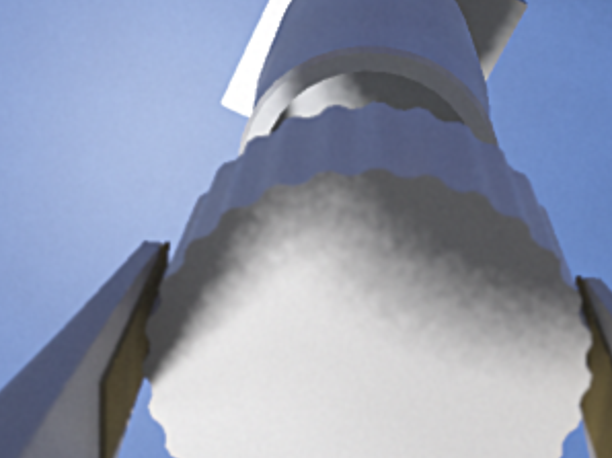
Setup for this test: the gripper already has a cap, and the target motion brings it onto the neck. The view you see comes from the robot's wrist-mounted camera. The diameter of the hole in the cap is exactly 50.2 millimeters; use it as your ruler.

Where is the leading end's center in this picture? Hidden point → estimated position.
[370, 281]

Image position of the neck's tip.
[369, 174]

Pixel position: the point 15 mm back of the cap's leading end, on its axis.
[369, 337]

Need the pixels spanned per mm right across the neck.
5.4

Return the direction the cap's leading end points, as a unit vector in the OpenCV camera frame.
[-0.03, -0.34, 0.94]

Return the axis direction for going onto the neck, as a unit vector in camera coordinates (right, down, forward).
[-0.03, -0.34, 0.94]

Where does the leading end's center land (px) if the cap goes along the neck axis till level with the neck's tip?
[372, 175]

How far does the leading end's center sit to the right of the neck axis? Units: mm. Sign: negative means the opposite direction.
0.5

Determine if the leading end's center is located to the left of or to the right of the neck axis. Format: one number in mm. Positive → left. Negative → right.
-0.5

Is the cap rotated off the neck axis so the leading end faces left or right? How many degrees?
0 degrees

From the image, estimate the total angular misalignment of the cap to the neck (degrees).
0
